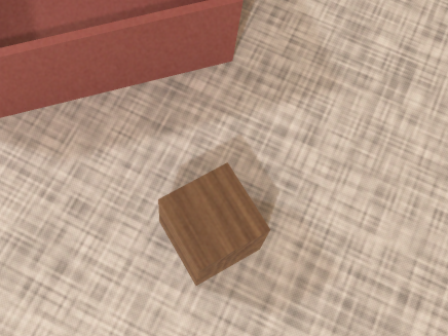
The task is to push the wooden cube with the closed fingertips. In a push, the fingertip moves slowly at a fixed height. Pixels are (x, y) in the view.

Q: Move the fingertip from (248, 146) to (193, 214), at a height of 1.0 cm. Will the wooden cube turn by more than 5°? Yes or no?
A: Yes
